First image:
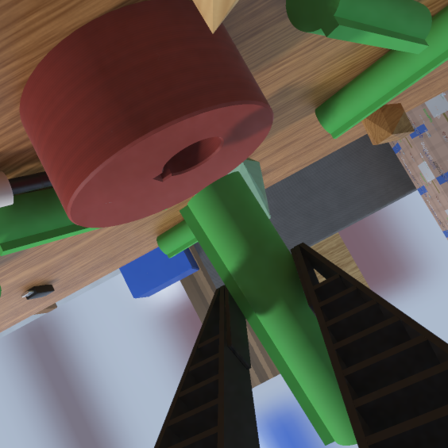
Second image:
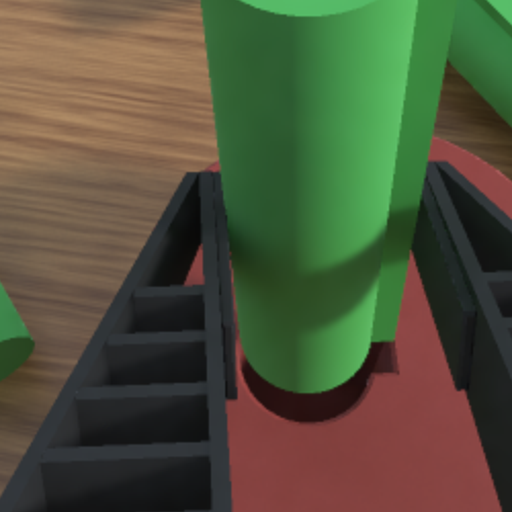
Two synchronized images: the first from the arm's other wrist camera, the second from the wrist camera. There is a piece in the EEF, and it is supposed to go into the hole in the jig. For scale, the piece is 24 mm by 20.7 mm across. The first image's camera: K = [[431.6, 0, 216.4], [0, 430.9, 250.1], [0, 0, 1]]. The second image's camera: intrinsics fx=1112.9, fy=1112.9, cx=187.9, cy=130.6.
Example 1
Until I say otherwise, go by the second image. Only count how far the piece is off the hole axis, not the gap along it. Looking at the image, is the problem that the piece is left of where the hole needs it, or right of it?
It's left of it.
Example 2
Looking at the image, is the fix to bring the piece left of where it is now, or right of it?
The fix is to bring it right.
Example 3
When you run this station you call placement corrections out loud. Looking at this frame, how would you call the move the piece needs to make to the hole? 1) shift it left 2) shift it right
2
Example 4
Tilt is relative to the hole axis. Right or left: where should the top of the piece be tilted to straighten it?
right
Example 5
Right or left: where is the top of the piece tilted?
left
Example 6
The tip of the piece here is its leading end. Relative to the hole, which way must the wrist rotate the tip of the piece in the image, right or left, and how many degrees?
Left, 4 degrees
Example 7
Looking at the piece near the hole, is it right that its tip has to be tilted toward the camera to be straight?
No
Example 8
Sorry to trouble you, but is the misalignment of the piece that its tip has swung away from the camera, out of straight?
No
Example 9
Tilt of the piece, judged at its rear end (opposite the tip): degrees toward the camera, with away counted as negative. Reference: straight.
-4°
